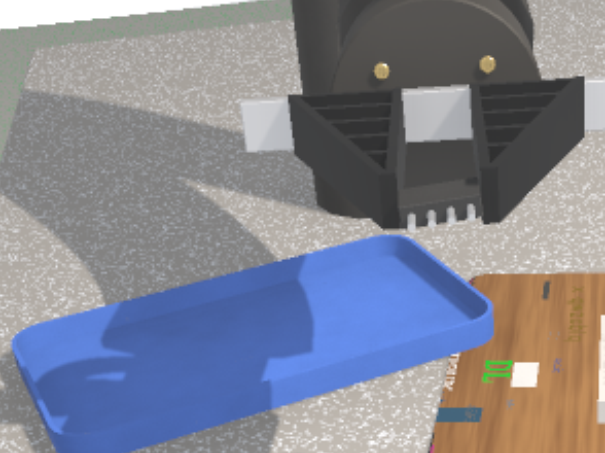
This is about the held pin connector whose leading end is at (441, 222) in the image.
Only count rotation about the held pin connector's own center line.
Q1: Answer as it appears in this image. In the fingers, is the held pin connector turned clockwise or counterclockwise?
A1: counterclockwise
